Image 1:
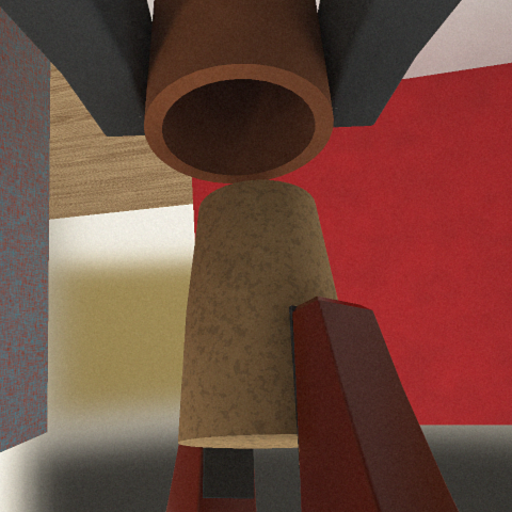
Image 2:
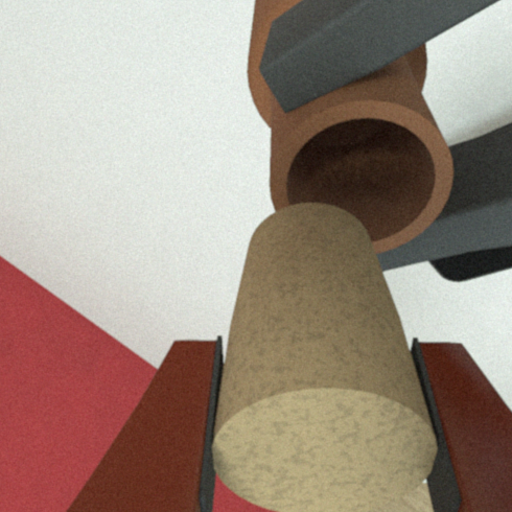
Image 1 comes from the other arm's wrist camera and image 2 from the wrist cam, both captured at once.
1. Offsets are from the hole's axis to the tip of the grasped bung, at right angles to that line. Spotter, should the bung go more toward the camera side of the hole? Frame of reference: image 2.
Yes
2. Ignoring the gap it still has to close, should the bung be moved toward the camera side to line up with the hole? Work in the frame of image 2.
Yes
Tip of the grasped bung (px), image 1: (256, 211)
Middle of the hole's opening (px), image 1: (238, 133)
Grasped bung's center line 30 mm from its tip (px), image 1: (266, 388)
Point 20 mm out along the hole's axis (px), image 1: (242, 243)
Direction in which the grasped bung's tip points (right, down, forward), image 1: [-0.01, -0.88, 0.48]
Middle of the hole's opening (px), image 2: (360, 185)
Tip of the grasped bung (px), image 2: (309, 253)
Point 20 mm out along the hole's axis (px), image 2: (376, 261)
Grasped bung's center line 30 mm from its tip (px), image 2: (319, 406)
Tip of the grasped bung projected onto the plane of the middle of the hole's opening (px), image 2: (307, 224)
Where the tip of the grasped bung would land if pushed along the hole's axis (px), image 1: (254, 171)
